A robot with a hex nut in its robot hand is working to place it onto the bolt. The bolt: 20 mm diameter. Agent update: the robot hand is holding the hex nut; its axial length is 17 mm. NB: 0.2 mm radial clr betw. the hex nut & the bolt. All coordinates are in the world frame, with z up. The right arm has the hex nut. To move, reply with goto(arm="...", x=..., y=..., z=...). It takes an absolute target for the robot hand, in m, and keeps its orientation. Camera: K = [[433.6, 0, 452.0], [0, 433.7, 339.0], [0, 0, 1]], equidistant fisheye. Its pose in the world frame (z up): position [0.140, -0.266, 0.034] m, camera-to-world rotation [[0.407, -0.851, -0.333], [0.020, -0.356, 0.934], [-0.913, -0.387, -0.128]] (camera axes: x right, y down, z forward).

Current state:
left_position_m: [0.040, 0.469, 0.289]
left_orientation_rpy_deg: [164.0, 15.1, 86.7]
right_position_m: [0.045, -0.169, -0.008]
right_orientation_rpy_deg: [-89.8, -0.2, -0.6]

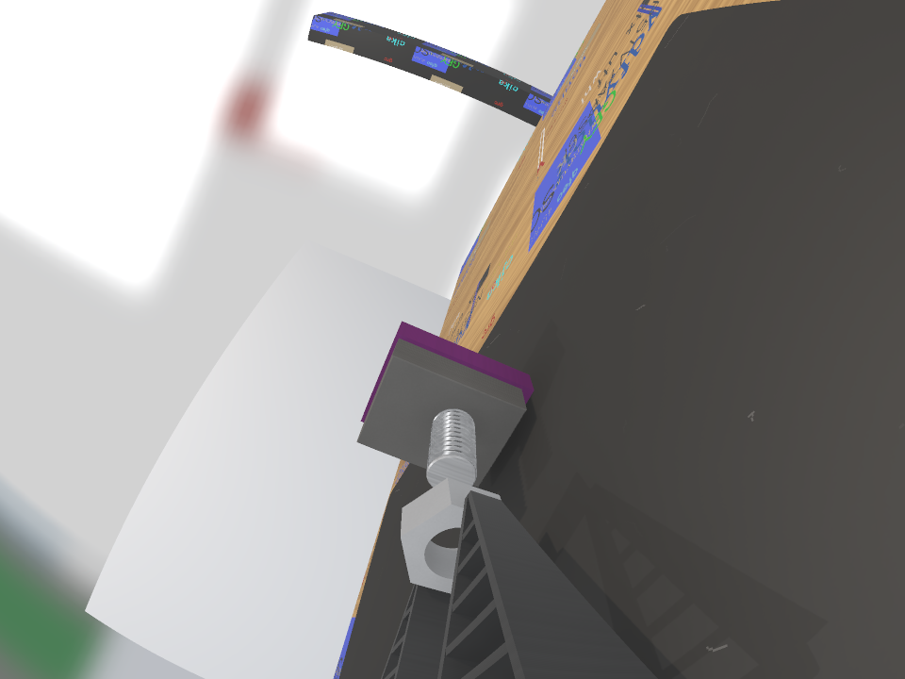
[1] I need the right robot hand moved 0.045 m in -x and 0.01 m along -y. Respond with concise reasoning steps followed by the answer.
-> Now at [0.045, -0.169, -0.008]
Move by [-0.045, -0.010, 0.000]
x: 0.045 - 0.045 = 0.000
y: -0.169 - 0.010 = -0.179
z: -0.008 + 0.000 = -0.008
Answer: goto(arm="right", x=0.000, y=-0.179, z=-0.008)
